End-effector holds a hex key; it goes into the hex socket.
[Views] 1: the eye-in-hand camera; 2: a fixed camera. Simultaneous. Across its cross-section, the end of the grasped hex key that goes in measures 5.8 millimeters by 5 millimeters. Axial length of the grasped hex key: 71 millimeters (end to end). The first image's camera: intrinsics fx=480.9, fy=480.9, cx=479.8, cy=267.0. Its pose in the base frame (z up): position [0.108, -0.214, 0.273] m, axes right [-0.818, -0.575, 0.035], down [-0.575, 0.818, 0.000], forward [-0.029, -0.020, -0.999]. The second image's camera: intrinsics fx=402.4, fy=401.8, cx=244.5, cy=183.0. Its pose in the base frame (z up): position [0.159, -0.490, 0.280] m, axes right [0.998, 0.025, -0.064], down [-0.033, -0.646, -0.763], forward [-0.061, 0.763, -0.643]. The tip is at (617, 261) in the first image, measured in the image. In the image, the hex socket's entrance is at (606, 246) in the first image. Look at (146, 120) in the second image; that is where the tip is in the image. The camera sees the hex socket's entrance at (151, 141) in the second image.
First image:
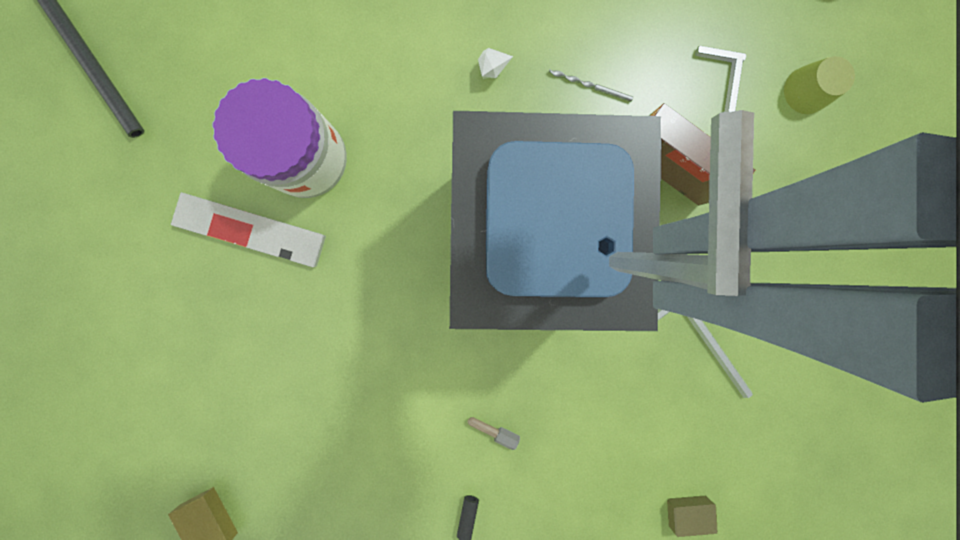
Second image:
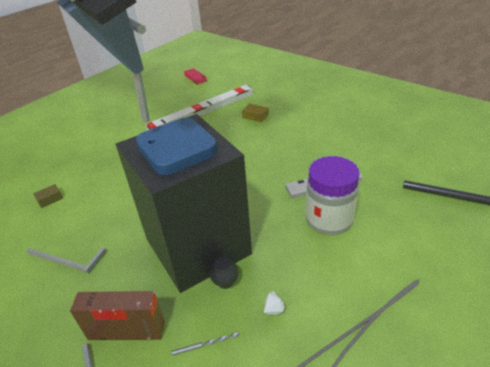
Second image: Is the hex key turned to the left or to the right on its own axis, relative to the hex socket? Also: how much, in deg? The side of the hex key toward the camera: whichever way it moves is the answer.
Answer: right, 0.9°
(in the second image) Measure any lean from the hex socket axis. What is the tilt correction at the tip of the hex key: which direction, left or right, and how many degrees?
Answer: Right, 3.3°
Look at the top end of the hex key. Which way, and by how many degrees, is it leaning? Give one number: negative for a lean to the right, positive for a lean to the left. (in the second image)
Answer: -3.3°
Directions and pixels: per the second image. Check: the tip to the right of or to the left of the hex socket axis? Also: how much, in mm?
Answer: 0 mm
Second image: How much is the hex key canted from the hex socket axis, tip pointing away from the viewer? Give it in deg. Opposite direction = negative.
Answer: -3.5
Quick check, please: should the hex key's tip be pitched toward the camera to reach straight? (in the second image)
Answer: No
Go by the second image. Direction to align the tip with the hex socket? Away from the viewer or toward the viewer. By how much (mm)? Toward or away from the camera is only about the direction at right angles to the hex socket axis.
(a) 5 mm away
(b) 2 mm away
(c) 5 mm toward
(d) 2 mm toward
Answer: c
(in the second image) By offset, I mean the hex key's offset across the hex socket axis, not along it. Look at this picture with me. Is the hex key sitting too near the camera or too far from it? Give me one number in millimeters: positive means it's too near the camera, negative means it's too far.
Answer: -5 mm
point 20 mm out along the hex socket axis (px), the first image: (627, 243)
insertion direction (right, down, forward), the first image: [-0.04, 0.00, 1.00]
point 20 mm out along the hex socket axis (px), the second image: (145, 117)
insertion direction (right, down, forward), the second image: [0.06, 0.76, 0.64]
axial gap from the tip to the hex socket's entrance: 14 mm
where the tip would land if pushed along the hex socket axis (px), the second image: (150, 137)
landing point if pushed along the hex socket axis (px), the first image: (603, 262)
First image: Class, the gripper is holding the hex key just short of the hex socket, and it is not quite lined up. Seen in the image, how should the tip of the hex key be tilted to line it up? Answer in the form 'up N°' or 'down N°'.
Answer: down 2.0°
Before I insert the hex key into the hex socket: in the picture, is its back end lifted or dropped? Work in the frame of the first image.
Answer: Dropped
